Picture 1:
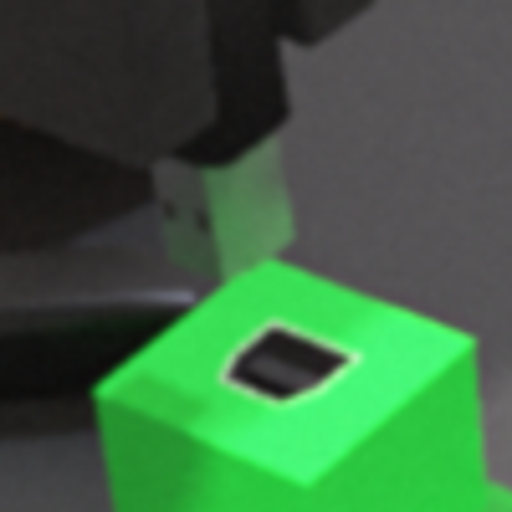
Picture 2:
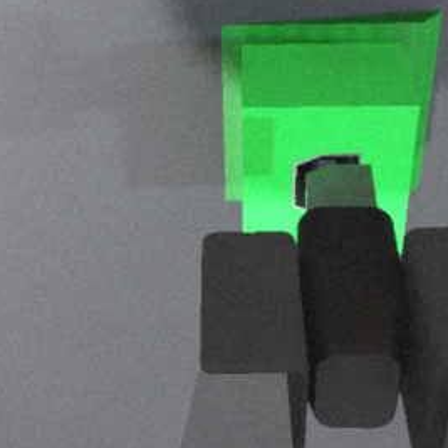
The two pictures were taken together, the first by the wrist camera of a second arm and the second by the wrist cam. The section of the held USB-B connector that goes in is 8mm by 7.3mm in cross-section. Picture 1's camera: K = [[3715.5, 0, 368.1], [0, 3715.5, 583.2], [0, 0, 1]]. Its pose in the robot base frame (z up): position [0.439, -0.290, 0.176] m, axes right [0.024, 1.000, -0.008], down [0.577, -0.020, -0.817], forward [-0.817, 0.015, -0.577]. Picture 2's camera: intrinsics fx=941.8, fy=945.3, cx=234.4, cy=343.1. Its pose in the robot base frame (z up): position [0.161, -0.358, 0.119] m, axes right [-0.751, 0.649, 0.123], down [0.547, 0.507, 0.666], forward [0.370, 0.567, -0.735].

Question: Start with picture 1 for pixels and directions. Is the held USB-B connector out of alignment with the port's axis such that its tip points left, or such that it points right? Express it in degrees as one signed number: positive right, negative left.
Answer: 2
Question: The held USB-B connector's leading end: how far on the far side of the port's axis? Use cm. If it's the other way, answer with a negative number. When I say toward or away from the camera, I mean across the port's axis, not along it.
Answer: 0.37
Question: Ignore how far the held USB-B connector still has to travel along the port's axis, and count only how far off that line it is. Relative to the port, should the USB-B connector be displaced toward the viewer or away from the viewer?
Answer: Toward the viewer
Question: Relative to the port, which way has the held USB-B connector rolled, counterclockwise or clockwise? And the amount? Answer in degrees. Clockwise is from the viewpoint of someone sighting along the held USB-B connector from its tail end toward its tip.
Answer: 0°
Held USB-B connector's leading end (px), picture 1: (227, 250)
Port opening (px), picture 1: (283, 366)
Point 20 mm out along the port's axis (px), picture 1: (257, 159)
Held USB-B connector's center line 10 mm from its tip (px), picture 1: (207, 146)
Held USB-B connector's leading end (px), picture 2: (336, 193)
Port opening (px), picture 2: (326, 185)
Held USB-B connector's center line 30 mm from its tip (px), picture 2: (353, 365)
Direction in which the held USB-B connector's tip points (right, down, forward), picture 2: [0.03, -0.65, 0.76]
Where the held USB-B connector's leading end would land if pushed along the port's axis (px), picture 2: (331, 151)
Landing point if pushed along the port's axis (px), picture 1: (239, 344)
